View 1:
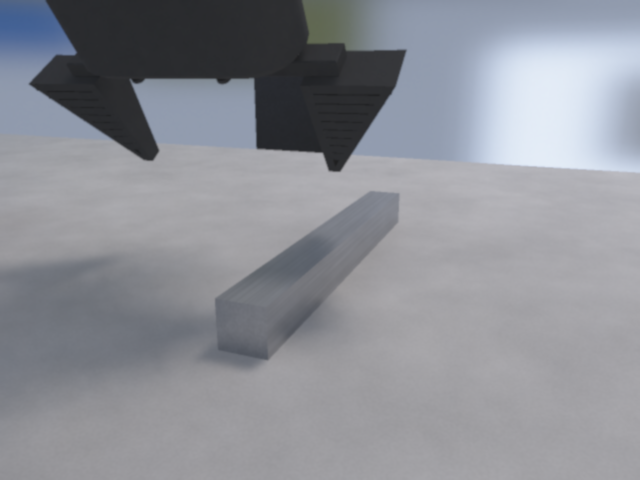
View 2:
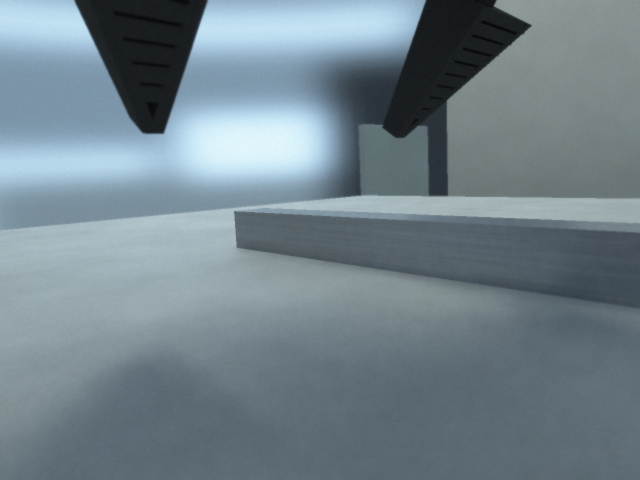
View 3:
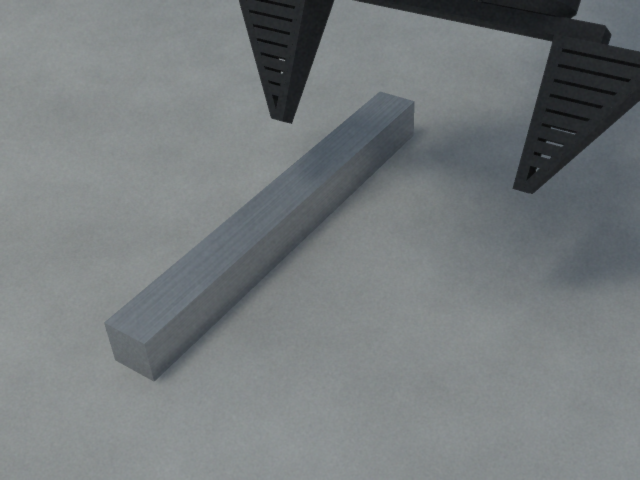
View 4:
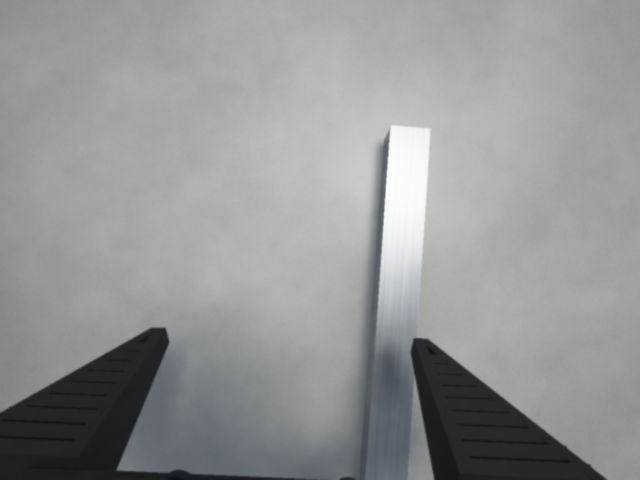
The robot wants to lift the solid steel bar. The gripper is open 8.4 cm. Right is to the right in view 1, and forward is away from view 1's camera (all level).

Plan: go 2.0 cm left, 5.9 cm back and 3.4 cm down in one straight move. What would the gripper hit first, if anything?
The solid steel bar
